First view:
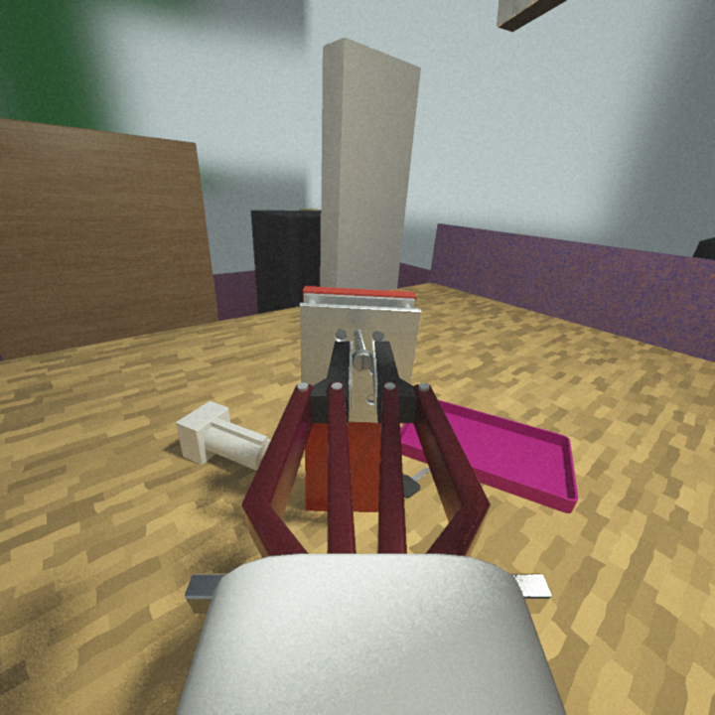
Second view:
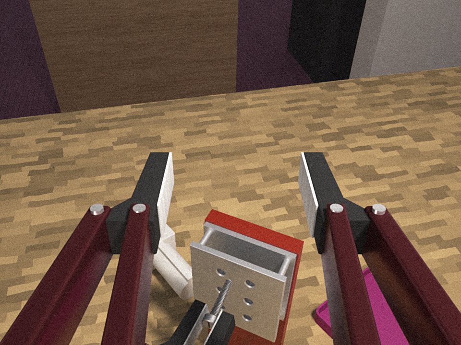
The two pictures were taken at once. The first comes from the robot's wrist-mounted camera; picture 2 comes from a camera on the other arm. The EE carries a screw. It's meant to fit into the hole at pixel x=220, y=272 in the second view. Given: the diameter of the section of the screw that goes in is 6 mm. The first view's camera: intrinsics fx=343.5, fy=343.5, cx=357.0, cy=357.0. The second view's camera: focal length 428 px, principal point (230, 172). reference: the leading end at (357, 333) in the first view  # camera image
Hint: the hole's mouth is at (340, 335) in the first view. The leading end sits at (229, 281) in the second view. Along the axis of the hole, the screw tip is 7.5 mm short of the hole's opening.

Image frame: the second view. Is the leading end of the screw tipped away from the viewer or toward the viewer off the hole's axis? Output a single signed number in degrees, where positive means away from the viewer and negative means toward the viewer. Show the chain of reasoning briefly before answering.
If it were straight, the screw would be seen about 59° from end-on
It's seen about 60° from end-on
Its tail end leans 60 - 59 = 1° away from the viewer, so its leading end points toward the viewer
So: -1
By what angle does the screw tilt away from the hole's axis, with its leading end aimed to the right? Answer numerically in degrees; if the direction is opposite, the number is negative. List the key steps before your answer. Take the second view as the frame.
Leading end at (229, 281)
30 mm back along its center line: (213, 315)
If it were straight, that would be at (211, 313)
The difference has a component of 2.6 px to the right
At about 1.42 px/mm, that's 2.6 / 1.42 = 1.8 mm
Its tail end leans asin(1.8 / 30) = 3° that way, so its leading end points to the left
So: -3
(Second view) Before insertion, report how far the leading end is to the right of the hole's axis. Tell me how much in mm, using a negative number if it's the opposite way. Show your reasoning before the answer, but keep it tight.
Leading end at (229, 281), hole at (220, 272)
Gap along the axis ≈ 7.5 mm
Pushed straight in, it lands at (233, 274)
Its miss has a component of 11.6 px to the right
Scale that way ≈ 1.29 px/mm
Offset = 11.6 / 1.29 = 9.0 mm
So: 9.0
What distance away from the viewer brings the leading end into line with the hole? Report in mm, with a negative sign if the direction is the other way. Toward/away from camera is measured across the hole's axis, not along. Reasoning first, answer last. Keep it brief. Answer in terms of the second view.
The second view: leading end at (229, 281), hole at (220, 272)
The first view: leading end at (357, 333), hole at (340, 335)
Let g be the gap along the axis, d the offset away from the second view's camera, and s the offset to the right in the second view
s ≈ 9.0 mm
In the second view it looks 2.3 mm out along the axis: 0.85 g + 0.53 d - 0.01 s = 2.3
In the first view it looks -1.6 mm out along the axis: 0.38 g + 0.89 d + 0.24 s = -1.6
Solving: g = 7.4 mm, d = -7.4 mm
So: 7.4
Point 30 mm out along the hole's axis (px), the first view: (339, 355)
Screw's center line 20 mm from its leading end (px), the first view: (360, 348)
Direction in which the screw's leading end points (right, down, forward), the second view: [0.37, -0.63, 0.68]
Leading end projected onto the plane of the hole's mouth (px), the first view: (357, 329)
